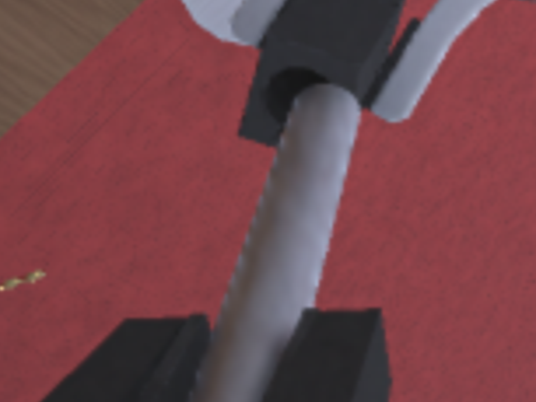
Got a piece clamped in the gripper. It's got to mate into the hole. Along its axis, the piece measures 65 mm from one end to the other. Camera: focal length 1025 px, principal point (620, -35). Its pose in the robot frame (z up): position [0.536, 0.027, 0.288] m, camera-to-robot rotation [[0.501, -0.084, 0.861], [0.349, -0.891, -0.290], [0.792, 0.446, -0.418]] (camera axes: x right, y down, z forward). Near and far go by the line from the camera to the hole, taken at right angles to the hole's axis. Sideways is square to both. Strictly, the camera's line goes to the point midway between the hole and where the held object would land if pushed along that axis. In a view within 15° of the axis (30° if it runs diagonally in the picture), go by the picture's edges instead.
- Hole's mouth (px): (299, 101)
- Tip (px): (326, 111)
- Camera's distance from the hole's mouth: 17.3 cm
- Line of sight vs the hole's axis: 30 degrees
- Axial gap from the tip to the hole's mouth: 1.4 mm
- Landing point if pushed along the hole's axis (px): (328, 108)
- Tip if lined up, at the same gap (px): (296, 105)
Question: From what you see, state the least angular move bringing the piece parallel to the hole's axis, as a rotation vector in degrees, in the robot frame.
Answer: [-3, -7, -4]
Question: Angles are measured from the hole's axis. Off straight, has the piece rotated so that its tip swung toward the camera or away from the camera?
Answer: Toward the camera
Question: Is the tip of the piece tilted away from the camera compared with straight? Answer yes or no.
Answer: no
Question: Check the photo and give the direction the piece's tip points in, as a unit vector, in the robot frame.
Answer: [0.76, 0.09, -0.64]
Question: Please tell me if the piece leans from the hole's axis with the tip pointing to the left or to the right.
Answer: Left
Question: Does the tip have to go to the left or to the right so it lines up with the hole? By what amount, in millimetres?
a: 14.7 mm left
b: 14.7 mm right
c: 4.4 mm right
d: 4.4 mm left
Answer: d
